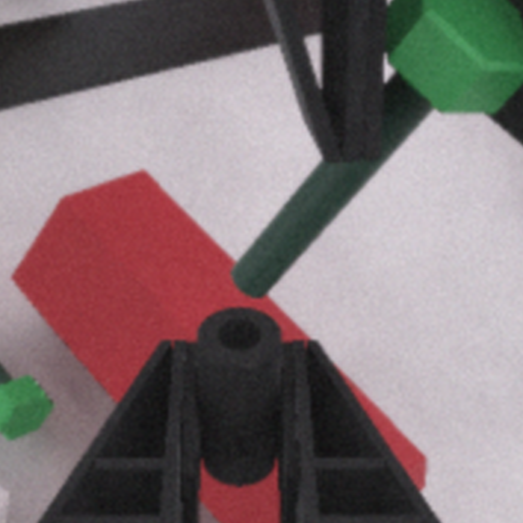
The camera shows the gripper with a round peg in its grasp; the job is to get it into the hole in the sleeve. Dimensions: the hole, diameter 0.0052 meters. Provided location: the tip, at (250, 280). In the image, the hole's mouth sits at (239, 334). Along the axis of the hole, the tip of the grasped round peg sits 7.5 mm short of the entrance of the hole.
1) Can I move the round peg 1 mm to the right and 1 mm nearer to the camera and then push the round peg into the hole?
Not yet. That move goes the wrong way. Swing the round peg's tail end 29 degrees to the left and 9 degrees further from the camera, pivoting on its tip. Shift the round peg 1 mm to the left and 1 mm nearer to the camera. Then guide it straight in.
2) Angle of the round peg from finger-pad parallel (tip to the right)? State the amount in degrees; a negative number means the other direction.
-28
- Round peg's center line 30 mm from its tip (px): (411, 93)
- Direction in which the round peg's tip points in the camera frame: [-0.48, 0.44, 0.76]
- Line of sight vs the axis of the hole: 45 degrees
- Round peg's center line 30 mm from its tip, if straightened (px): (253, 29)
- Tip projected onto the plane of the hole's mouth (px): (249, 327)
